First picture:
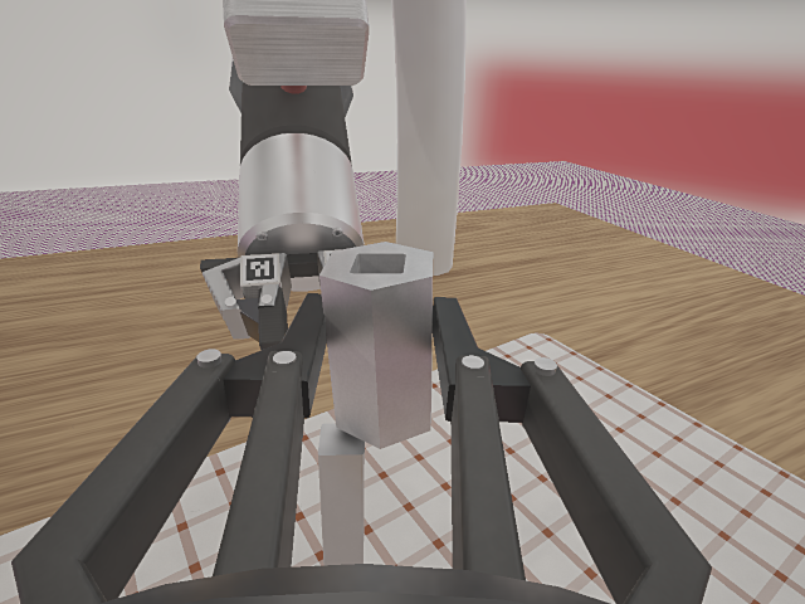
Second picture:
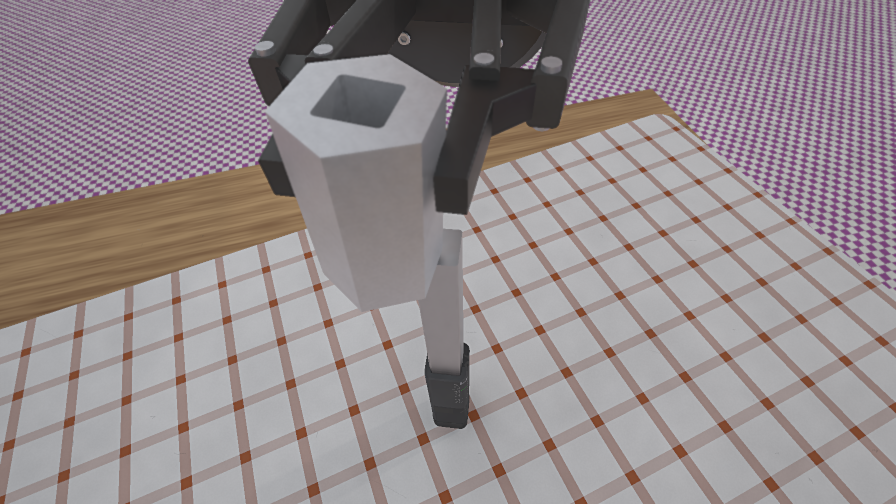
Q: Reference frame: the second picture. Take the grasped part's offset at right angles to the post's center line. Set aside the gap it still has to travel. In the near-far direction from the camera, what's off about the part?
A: It's too near the camera.
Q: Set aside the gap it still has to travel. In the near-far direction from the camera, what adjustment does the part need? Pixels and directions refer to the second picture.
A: Move it farther from the camera.
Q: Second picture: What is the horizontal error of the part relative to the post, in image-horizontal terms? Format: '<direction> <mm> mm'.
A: left 15 mm
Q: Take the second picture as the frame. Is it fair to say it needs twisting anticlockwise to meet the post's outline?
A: Yes
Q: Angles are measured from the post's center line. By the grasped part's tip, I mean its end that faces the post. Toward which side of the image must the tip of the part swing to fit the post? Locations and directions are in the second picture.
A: Right
